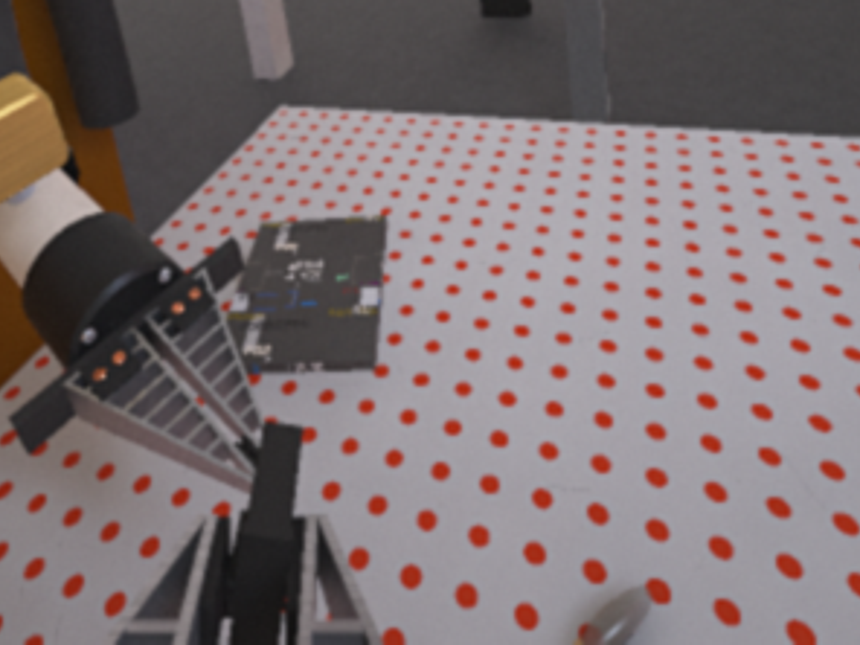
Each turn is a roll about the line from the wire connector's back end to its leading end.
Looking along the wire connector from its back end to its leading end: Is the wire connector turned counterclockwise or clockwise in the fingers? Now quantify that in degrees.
clockwise, 7 degrees

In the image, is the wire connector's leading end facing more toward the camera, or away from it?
away

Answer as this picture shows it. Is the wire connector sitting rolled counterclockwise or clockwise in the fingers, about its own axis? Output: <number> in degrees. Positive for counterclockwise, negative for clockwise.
-7
